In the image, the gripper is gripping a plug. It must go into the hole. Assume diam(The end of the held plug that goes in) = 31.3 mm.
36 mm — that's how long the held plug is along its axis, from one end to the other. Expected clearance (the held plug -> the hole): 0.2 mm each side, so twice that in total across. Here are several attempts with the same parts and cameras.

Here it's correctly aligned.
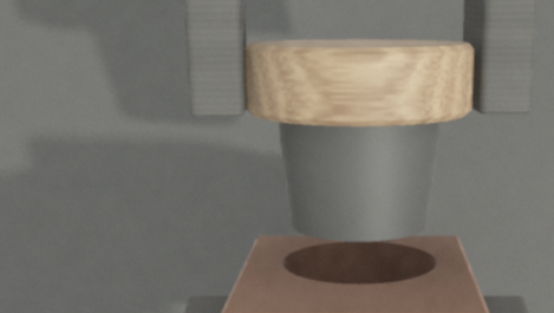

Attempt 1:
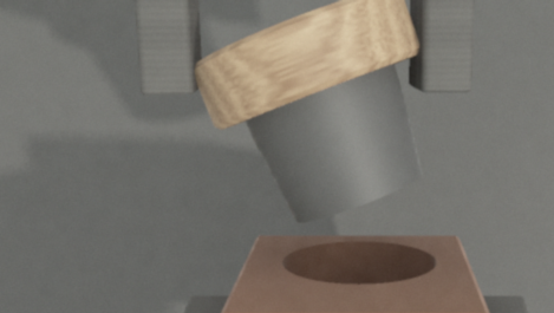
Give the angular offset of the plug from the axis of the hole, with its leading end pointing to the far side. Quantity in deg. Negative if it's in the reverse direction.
-5.0

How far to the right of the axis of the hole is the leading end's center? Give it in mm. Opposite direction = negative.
-0.1
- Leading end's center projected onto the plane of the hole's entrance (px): (359, 257)
